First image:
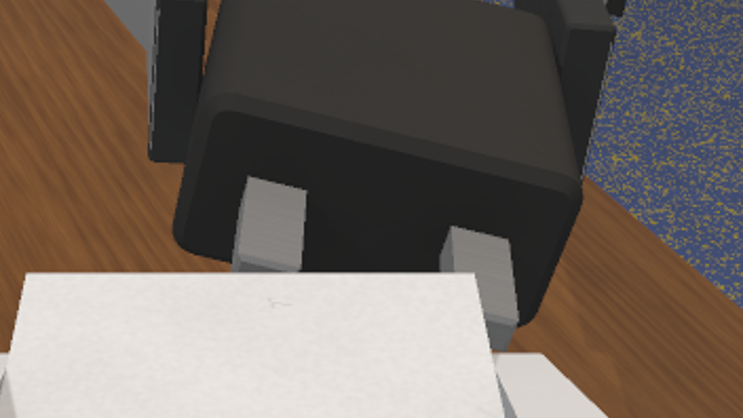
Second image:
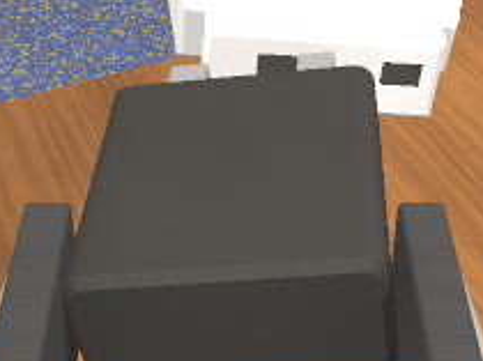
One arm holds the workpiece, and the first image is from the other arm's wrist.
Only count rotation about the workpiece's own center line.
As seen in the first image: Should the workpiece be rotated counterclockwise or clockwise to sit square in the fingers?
Counterclockwise
